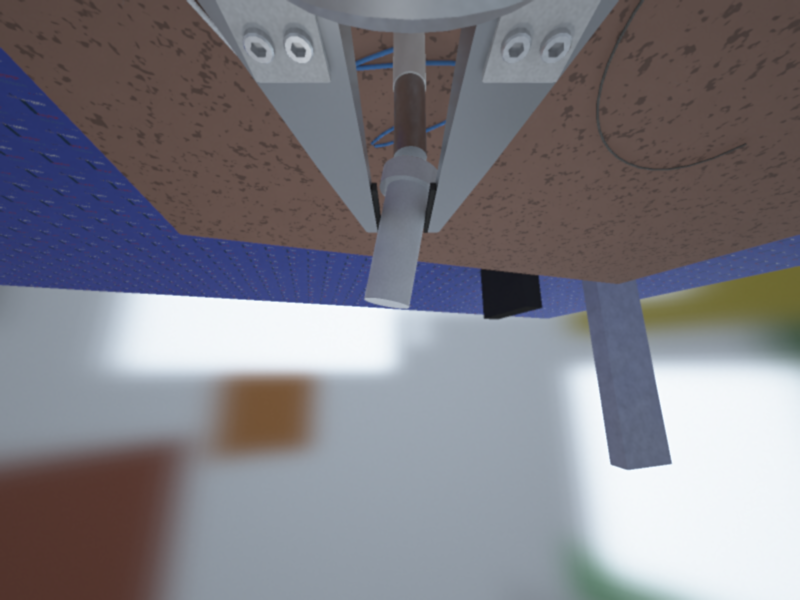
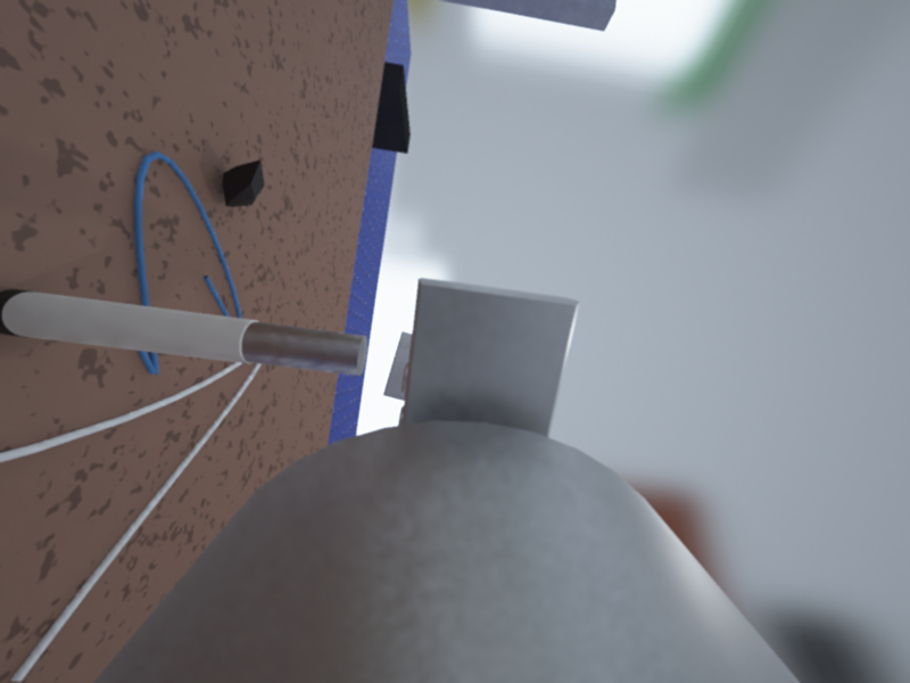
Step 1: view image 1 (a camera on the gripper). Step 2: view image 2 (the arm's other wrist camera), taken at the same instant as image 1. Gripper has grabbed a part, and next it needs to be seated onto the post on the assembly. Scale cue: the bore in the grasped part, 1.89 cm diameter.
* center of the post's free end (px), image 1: x=410, y=158
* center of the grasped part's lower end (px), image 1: x=411, y=174
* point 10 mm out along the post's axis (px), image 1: x=410, y=174
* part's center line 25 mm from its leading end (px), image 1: x=402, y=219
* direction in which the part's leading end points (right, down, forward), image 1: [0.18, -0.97, 0.16]
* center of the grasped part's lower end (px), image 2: x=392, y=362
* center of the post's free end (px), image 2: x=362, y=355
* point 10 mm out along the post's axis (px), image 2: x=384, y=358
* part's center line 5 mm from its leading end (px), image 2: x=403, y=365
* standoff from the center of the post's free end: 14.3 mm
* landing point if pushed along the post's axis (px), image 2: x=359, y=358
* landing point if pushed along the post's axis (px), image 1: x=411, y=150

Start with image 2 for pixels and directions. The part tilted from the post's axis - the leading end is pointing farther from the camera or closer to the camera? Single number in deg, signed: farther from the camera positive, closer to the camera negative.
-7

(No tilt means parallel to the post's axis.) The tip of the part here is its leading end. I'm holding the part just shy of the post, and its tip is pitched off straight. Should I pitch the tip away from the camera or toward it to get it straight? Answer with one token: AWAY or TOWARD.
AWAY

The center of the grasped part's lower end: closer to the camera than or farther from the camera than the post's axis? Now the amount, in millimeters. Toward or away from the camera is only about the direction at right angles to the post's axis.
5.6 mm closer

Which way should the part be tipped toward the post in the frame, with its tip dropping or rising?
dropping

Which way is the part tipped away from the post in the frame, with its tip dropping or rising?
rising

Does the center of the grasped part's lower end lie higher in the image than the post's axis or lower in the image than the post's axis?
lower

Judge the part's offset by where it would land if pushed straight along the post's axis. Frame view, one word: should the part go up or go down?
up
